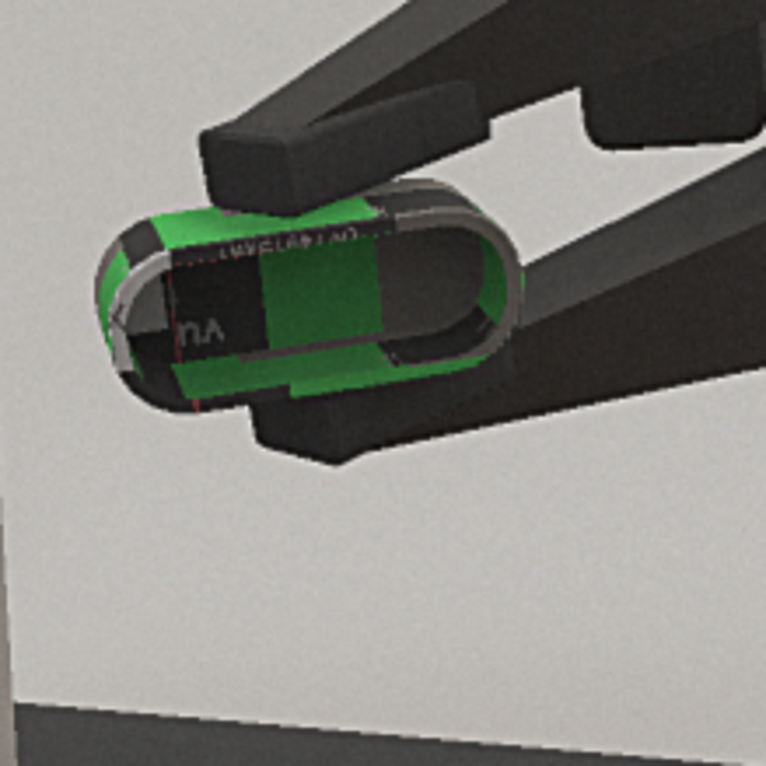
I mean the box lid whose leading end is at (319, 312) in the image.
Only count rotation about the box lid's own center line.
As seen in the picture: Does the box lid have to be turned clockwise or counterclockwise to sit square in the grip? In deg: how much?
4 degrees counterclockwise

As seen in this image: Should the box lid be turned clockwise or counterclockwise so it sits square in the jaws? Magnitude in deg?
4 degrees counterclockwise

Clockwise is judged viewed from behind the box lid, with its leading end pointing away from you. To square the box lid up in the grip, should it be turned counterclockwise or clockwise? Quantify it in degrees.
4 degrees clockwise
